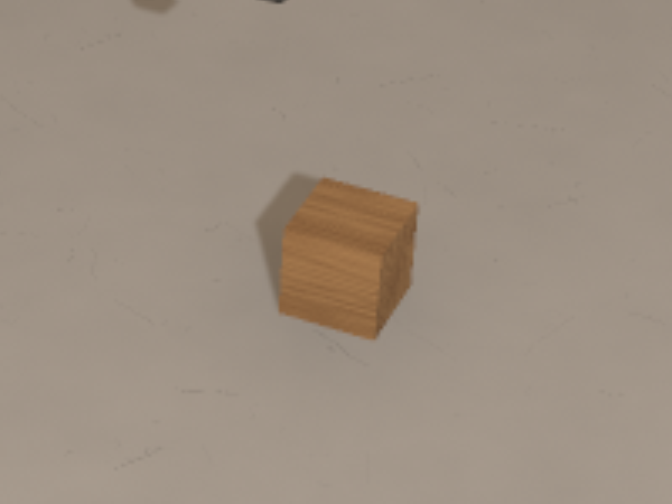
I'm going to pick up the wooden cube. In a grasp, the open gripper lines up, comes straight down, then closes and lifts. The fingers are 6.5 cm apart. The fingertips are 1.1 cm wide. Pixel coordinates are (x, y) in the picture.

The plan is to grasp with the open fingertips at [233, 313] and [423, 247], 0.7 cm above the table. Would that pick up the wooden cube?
Yes
